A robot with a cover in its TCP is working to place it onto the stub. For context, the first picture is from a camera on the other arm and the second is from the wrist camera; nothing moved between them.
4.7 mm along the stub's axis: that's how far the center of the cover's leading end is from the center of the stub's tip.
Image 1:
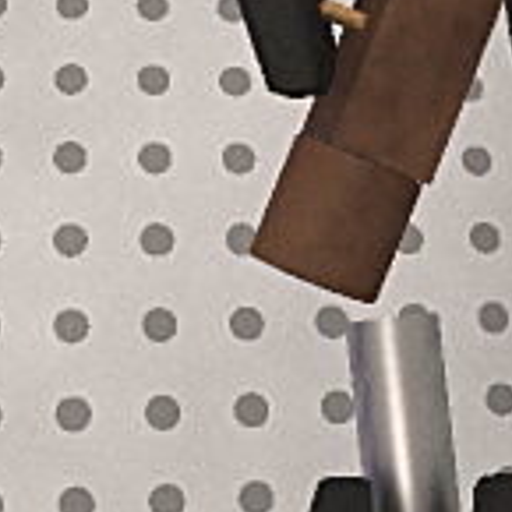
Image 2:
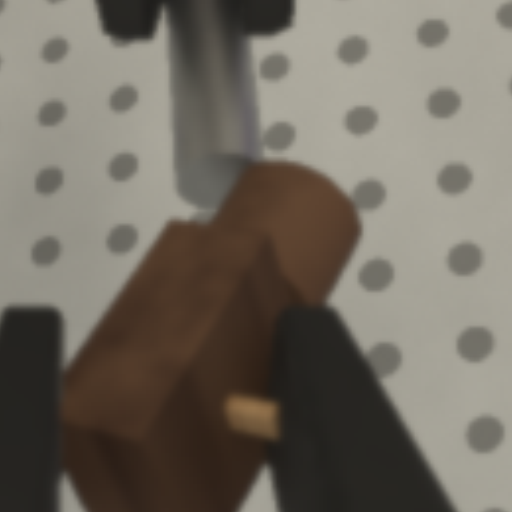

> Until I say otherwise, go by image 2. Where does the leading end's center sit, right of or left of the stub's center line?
Right
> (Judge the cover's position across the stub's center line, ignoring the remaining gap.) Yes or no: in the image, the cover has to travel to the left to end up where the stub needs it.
Yes
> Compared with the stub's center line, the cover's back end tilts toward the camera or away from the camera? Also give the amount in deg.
Toward, 8°
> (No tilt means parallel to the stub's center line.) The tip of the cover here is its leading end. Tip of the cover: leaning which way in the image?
Right
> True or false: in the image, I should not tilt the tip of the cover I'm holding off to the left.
False
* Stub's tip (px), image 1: (391,318)
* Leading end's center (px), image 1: (311,278)
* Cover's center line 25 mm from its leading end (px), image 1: (407,40)
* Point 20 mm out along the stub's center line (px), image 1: (367,116)
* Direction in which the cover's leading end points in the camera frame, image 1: [-0.38, 0.93, 0.01]
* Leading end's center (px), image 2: (298,210)
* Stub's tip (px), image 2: (221,182)
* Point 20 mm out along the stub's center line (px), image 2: (233,355)
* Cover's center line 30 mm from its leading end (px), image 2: (153,448)
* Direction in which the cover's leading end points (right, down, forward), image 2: [0.52, -0.56, 0.65]
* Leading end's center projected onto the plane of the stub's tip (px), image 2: (294,172)
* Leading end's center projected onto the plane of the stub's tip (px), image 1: (317,326)
